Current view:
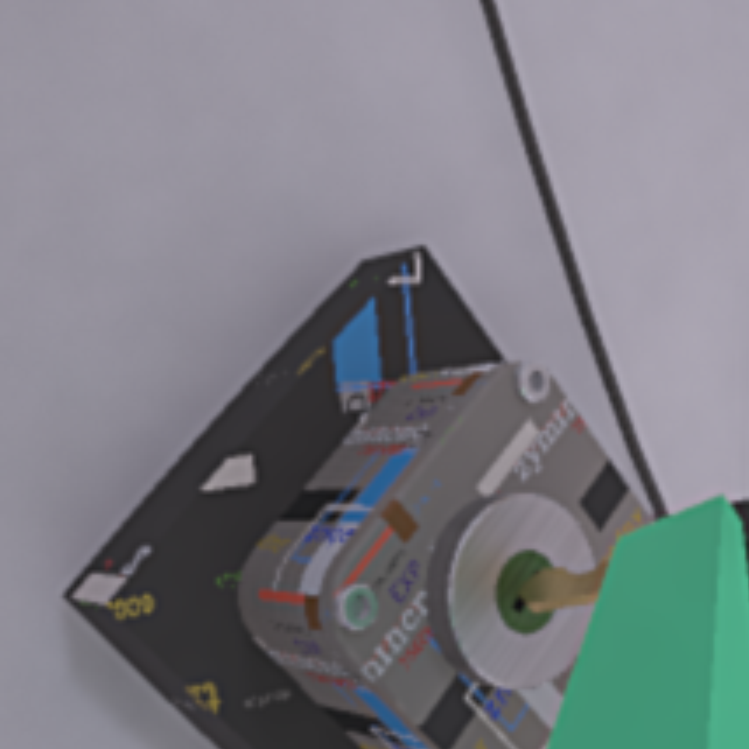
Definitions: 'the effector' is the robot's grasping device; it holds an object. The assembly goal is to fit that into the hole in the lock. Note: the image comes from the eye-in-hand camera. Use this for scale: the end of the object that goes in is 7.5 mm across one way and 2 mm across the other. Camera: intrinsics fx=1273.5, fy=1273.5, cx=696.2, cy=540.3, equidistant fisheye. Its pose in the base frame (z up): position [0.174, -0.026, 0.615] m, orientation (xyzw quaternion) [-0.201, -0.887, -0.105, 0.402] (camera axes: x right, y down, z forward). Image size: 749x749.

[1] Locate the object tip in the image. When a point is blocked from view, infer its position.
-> (524, 592)
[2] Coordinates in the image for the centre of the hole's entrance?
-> (527, 592)
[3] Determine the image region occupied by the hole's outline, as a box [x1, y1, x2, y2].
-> [511, 569, 544, 615]
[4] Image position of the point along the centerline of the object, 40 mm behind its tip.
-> (744, 557)
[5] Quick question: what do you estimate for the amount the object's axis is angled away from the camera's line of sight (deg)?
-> 51°
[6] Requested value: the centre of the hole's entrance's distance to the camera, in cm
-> 20.1 cm
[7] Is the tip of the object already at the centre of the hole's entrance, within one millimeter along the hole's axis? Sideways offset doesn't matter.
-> yes
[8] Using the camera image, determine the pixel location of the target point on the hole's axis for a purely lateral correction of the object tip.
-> (529, 592)
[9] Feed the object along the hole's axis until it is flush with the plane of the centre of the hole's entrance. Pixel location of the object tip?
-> (522, 592)
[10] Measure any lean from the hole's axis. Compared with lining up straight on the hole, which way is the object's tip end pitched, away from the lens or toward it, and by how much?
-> Toward the lens, 9°
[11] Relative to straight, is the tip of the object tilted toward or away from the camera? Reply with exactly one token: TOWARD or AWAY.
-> TOWARD
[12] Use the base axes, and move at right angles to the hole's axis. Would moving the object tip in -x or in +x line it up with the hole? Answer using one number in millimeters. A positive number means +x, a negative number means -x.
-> -1
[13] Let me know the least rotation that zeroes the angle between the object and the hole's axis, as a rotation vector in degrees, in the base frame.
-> [-5, 13, 0]
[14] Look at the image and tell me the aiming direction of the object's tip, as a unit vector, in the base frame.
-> [0.22, 0.08, -0.97]
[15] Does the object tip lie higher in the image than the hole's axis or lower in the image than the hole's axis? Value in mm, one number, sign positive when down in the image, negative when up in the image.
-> 0
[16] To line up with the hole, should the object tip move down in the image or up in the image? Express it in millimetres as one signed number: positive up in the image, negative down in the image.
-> 0
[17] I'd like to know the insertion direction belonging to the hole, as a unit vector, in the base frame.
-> [0.00, 0.00, -1.00]
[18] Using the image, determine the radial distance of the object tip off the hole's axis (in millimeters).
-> 1 mm
